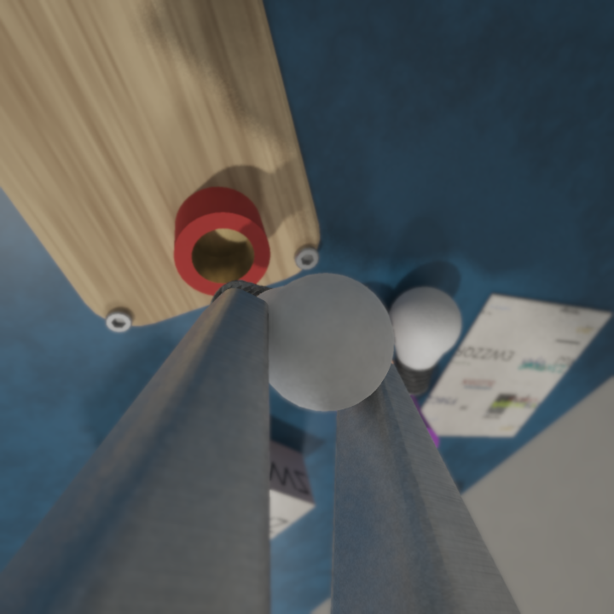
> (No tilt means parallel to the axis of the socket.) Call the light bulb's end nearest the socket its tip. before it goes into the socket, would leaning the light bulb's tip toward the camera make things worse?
no
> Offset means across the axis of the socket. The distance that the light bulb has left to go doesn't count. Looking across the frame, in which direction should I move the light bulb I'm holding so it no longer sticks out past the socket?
To the left.
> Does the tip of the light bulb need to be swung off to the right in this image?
Yes.
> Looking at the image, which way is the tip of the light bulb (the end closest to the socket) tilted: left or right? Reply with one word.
left
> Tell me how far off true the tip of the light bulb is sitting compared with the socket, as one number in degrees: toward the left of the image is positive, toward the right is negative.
30°
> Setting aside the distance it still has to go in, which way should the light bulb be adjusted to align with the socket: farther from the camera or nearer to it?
Nearer
